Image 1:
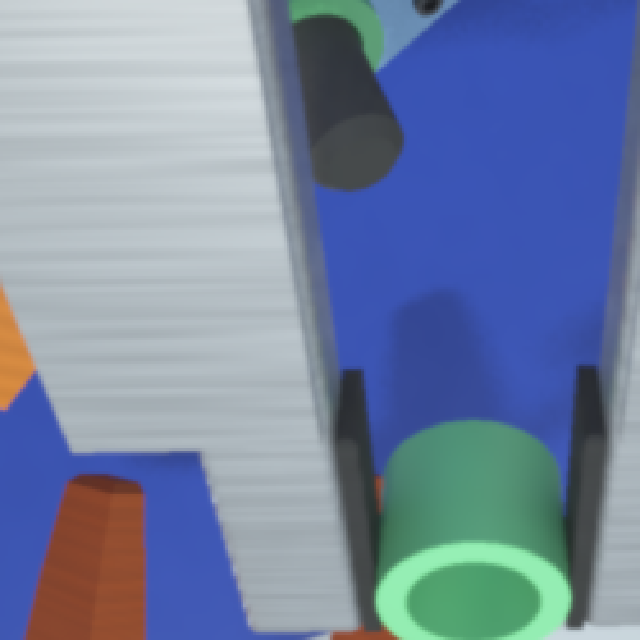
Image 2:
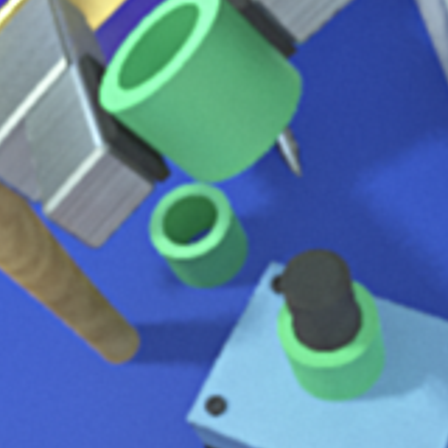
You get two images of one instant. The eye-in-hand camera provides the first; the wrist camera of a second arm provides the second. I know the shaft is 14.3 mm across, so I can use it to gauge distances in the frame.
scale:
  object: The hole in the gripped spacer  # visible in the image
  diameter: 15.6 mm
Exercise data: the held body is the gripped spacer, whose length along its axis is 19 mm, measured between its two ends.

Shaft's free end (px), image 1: x=362, y=165
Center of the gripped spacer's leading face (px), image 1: x=471, y=482
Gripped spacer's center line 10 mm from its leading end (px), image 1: x=472, y=544
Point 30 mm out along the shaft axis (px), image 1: x=445, y=341
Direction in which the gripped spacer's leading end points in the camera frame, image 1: [-0.01, -0.79, 0.62]
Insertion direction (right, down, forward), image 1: [-0.39, -0.87, 0.30]
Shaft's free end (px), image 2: x=313, y=273
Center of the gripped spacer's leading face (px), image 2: x=243, y=122
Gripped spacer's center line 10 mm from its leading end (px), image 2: x=198, y=82
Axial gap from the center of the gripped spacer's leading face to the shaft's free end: 49 mm
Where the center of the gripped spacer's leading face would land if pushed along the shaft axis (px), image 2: x=295, y=288
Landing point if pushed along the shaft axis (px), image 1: x=331, y=178

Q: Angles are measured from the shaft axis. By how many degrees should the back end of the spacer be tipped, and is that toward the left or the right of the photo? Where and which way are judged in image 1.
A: 16.9°, toward the right.

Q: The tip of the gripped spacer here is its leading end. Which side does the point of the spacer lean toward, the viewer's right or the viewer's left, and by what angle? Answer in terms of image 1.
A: The viewer's right, 16.9°

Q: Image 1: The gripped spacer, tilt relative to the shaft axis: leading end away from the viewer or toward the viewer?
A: Away

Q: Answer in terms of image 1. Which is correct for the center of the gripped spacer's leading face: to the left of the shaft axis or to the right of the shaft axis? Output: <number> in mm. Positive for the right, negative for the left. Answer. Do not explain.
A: -5

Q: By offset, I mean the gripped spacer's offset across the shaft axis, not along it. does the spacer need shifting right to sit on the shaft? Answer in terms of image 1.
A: yes
